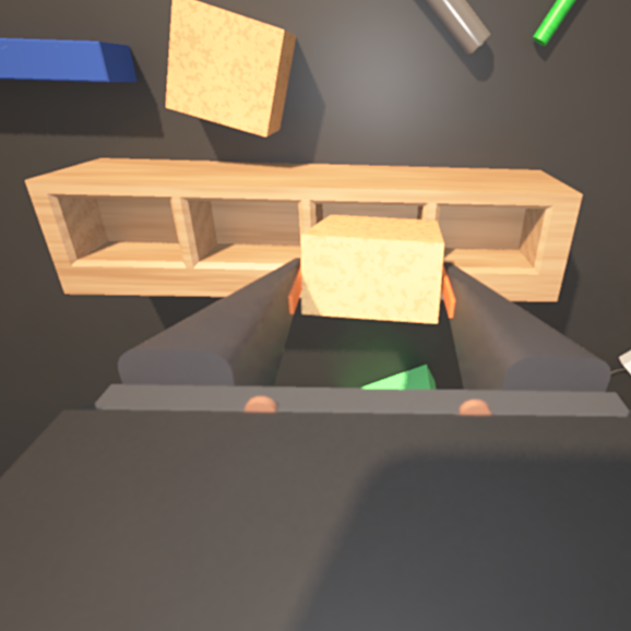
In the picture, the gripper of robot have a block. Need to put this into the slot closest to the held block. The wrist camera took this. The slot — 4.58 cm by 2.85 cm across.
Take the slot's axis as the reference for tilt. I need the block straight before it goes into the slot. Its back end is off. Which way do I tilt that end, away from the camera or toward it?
Away from the camera.
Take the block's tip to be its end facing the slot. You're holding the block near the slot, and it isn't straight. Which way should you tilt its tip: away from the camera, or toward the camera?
toward
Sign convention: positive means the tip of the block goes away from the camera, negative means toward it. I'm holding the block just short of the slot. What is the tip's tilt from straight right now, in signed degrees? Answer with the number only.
10
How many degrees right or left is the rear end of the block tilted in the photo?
6° left.
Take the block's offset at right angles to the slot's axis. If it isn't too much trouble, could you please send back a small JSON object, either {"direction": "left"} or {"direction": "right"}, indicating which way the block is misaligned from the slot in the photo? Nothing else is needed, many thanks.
{"direction": "right"}
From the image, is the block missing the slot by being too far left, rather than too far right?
No
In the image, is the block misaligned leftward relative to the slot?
No
